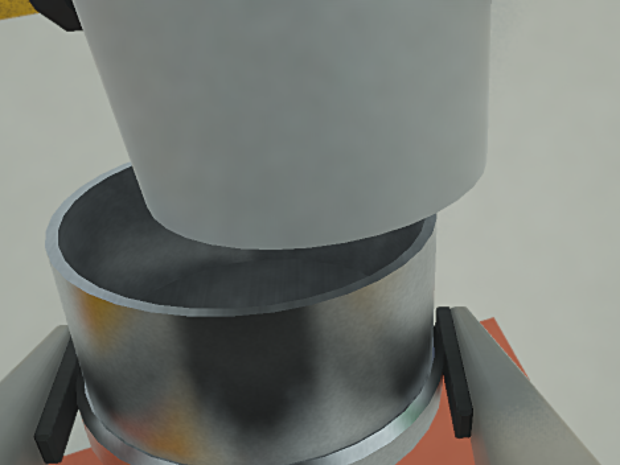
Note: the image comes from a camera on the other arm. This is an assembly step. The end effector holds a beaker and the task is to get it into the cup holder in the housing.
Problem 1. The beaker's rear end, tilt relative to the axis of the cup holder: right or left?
left
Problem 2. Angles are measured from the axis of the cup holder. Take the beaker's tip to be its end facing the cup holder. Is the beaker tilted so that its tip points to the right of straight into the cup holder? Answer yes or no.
yes
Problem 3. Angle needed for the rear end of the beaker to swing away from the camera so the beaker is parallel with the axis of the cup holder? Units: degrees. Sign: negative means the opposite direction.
-1
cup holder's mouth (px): (247, 209)
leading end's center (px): (317, 165)
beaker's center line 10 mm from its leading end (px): (303, 78)
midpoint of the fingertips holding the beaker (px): (286, 3)
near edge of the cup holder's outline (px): (248, 307)
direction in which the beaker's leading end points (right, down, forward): [0.08, 0.82, 0.56]
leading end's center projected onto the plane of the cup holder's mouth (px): (320, 205)
